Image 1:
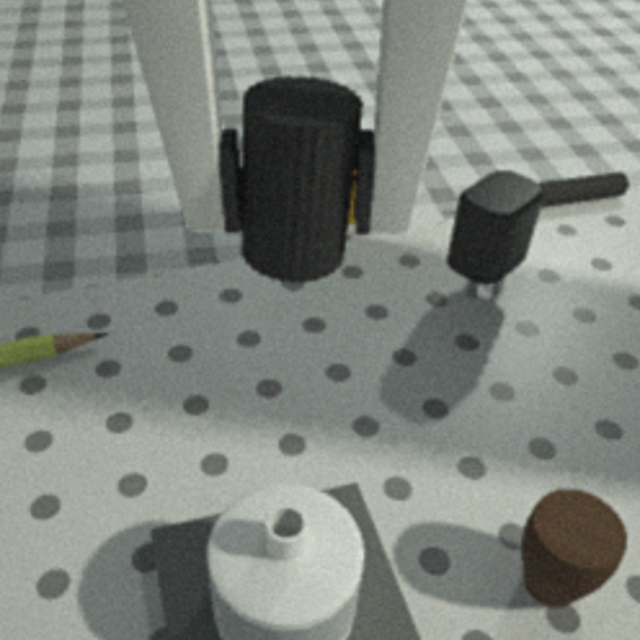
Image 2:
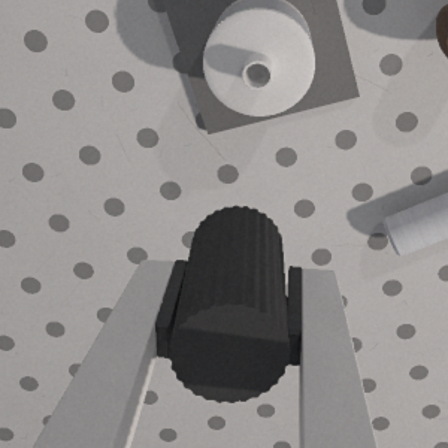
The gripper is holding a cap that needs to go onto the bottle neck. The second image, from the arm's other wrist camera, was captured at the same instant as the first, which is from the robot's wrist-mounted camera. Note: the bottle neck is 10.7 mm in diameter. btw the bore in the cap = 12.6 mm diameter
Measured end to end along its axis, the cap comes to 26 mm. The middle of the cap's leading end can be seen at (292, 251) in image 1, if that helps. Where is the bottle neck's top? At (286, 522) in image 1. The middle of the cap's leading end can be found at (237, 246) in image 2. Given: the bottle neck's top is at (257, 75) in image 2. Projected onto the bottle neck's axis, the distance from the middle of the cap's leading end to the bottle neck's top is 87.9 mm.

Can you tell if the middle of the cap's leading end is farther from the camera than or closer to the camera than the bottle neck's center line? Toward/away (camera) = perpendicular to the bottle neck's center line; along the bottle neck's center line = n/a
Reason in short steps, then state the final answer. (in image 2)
Image 2: leading end at (237, 246), bottle neck at (257, 75)
Image 1: leading end at (292, 251), bottle neck at (286, 522)
Let g be the gap along the axis, d the offset away from image 2's camera, and s the offset to the right in image 2
s ≈ 0.3 mm
In image 2 it looks 32.3 mm out along the axis: 0.33 g + 0.95 d = 32.3
In image 1 it looks 43.3 mm out along the axis: 0.53 g - 0.84 d - 0.09 s = 43.3
Solving: g = 87.5 mm, d = 3.6 mm
Answer: farther
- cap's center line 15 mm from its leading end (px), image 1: (298, 169)
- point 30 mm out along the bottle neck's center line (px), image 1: (288, 449)
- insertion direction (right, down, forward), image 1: [-0.03, 0.72, 0.69]
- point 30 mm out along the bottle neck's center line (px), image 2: (253, 109)
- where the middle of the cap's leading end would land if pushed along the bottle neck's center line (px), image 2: (257, 86)
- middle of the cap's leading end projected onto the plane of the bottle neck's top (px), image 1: (285, 536)
